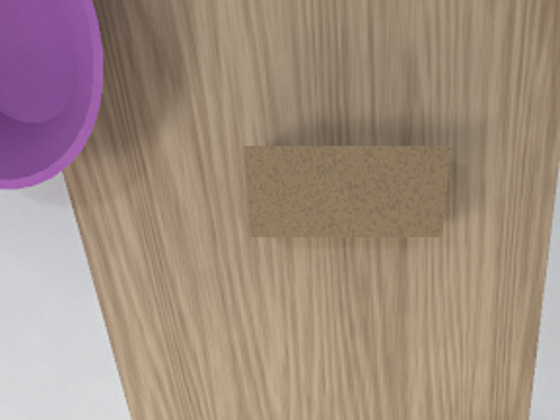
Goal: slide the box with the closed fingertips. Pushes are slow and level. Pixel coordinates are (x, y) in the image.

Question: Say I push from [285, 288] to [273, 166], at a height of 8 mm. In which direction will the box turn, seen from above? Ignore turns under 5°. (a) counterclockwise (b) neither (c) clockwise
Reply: c
